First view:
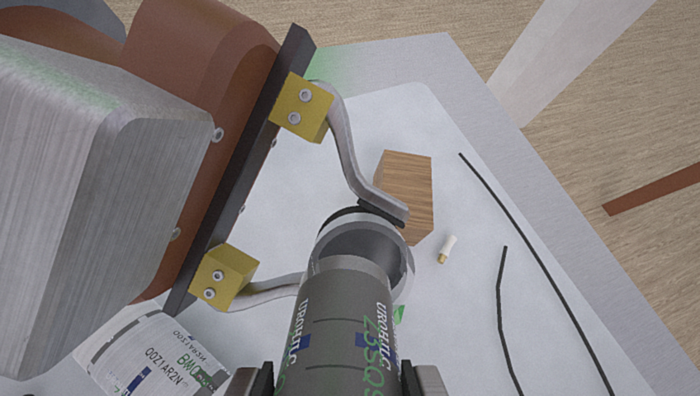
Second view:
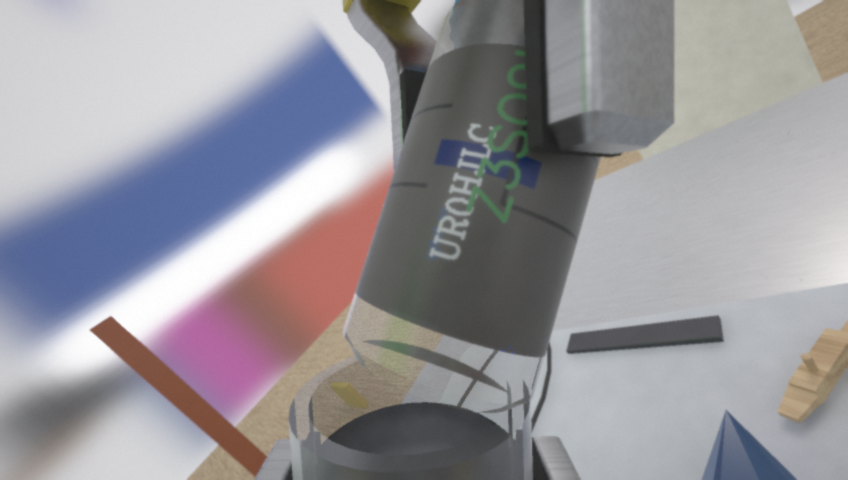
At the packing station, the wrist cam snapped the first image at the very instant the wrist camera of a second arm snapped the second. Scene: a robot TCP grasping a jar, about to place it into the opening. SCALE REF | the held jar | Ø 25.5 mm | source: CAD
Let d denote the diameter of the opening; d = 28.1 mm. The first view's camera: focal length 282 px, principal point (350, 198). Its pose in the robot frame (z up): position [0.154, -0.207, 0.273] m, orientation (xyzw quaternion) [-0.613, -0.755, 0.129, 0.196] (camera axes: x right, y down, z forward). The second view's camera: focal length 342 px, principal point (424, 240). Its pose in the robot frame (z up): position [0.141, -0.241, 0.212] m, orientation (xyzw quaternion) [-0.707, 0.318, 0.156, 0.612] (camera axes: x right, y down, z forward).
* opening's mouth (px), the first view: (361, 273)
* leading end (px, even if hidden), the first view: (345, 282)
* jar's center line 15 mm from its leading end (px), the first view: (342, 330)
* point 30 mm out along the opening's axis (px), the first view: (368, 337)
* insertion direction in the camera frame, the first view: [-0.01, -0.17, 0.99]
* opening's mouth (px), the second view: (410, 387)
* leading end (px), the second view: (432, 370)
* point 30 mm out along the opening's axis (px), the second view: (399, 177)
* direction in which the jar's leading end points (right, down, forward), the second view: [-0.30, 0.95, -0.07]
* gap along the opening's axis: 4 mm
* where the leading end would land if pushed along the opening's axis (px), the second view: (433, 400)
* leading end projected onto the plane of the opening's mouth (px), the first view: (345, 276)
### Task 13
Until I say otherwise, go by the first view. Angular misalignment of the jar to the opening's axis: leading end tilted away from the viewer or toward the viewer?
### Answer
toward
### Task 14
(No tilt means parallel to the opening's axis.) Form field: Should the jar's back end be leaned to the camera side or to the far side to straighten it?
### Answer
The back end should be leaned 21° to the camera side.
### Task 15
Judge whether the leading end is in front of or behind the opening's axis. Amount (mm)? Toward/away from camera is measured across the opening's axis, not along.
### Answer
behind, 1 mm
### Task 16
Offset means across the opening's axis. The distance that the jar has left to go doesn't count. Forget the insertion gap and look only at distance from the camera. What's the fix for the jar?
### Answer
Move it toward the camera.
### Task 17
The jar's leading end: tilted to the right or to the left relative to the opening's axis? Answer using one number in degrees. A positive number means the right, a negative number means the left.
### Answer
3
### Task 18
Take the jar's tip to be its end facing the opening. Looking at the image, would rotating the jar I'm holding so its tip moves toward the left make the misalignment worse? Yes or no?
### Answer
No
